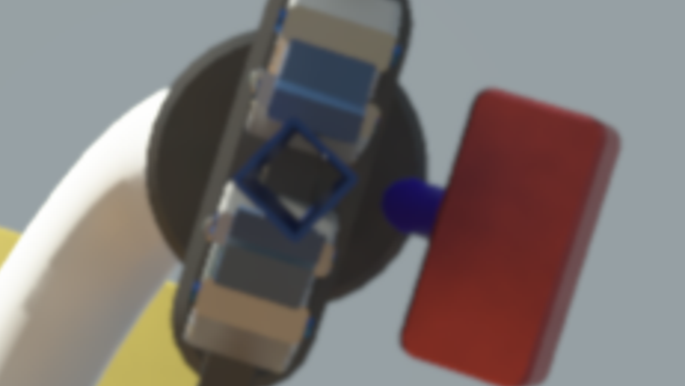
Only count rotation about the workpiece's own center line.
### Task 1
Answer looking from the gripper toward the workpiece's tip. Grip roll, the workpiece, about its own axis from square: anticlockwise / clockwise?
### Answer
anticlockwise
